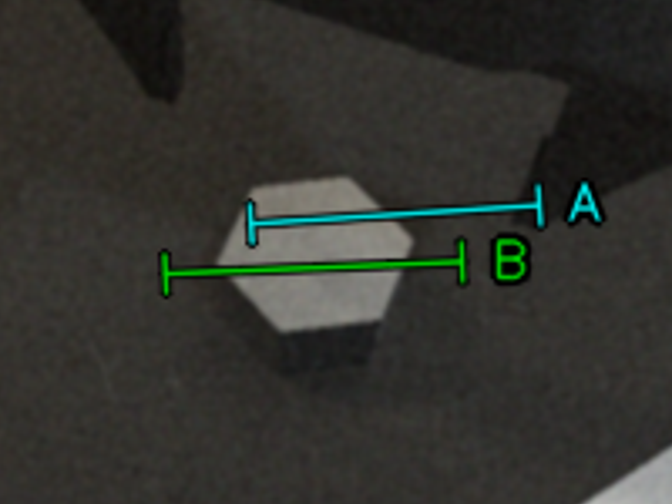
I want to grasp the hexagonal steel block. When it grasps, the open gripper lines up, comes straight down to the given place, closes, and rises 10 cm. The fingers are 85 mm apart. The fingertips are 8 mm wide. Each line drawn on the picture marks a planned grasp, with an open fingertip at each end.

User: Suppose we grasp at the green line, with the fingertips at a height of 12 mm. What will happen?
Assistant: It's held firmly, and lifts cleanly.
